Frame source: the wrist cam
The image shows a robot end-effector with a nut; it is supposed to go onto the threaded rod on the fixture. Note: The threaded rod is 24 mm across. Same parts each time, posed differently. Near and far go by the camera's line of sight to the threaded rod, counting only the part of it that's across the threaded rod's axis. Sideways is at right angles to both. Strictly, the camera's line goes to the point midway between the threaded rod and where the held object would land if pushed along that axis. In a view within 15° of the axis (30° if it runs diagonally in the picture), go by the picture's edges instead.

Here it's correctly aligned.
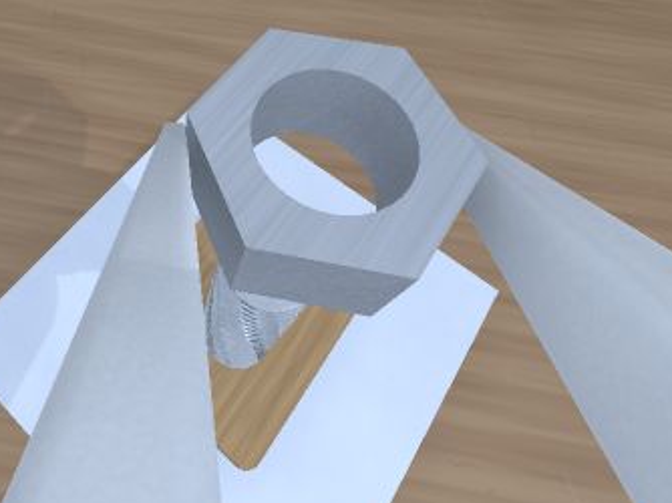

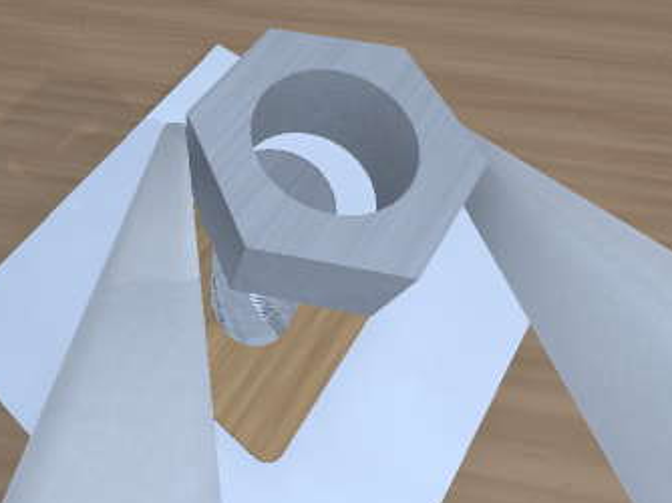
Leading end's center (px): (305, 193)

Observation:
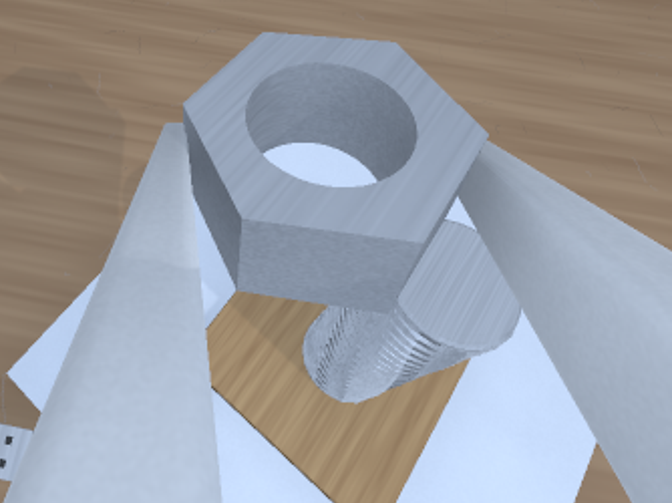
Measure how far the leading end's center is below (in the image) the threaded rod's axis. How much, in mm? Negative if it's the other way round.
-11.2
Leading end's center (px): (312, 197)

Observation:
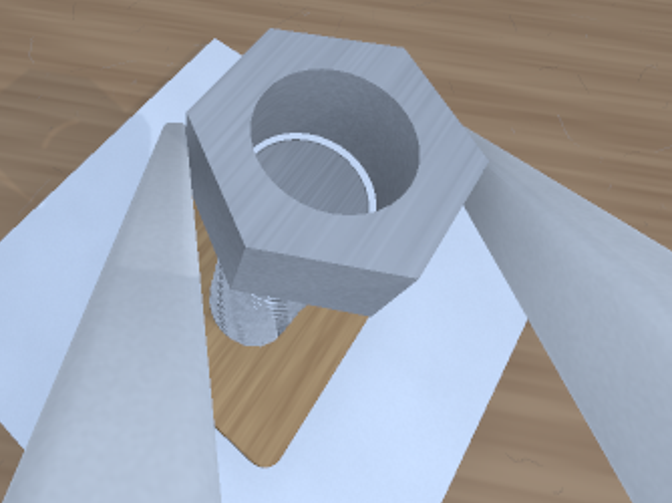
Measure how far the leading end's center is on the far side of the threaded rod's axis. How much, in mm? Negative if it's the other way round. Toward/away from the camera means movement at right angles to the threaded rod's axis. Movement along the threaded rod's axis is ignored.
-0.1
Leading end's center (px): (305, 193)

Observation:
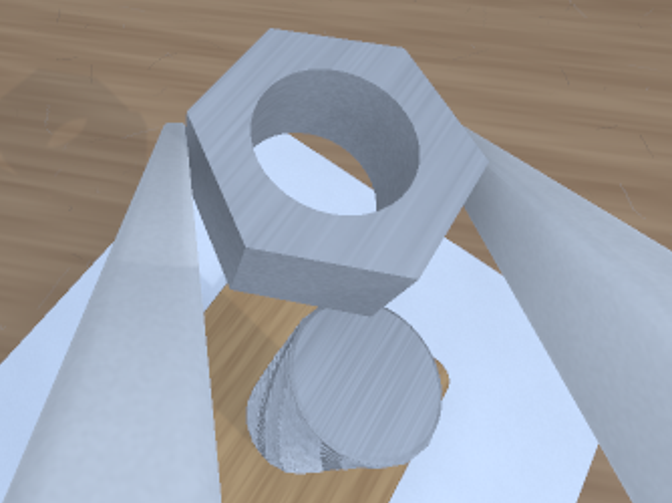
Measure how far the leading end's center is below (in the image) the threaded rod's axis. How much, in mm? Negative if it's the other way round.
-28.7
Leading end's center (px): (305, 193)
